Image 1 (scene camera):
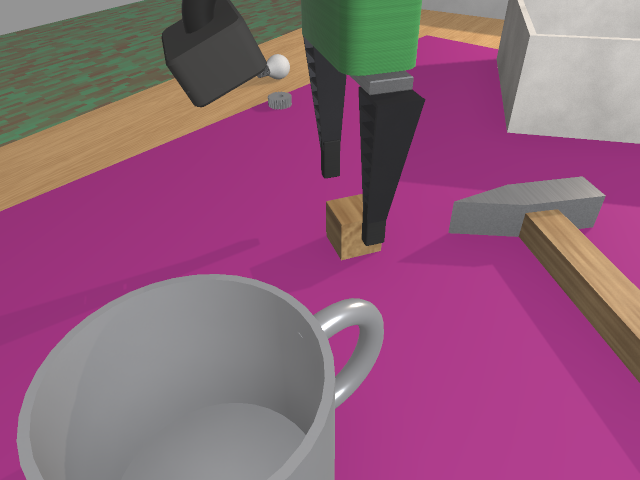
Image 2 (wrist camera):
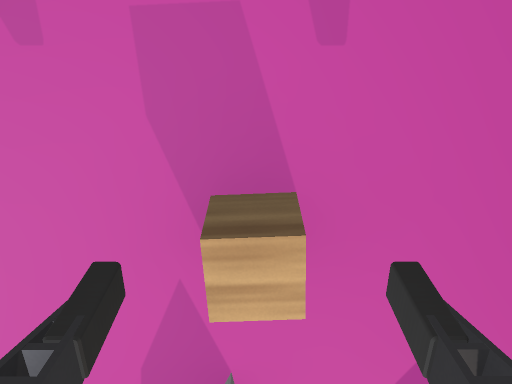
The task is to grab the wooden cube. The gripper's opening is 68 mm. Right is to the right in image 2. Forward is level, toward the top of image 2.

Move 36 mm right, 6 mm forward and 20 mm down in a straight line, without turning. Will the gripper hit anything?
Yes.
